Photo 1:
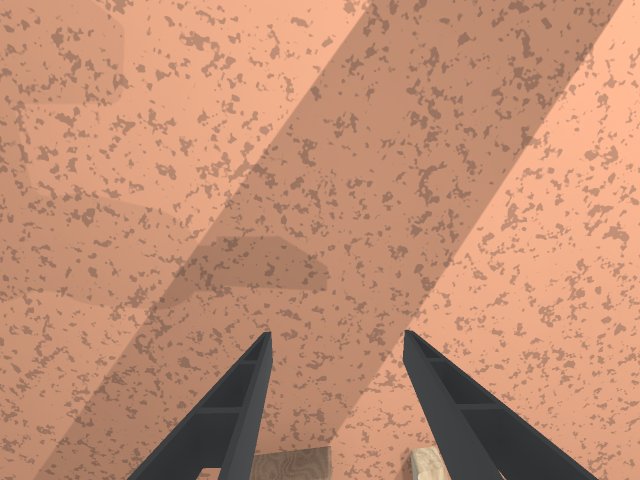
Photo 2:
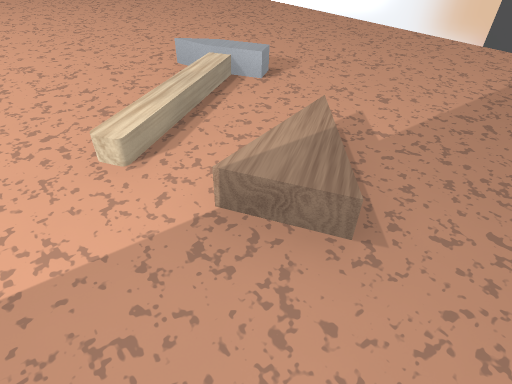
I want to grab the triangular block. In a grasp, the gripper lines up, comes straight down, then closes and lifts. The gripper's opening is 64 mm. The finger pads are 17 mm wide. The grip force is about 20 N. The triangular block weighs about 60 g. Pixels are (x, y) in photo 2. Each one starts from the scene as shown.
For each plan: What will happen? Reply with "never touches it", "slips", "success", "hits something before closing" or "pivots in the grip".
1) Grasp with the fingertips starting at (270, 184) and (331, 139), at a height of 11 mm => hits something before closing
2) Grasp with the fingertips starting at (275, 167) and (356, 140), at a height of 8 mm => hits something before closing
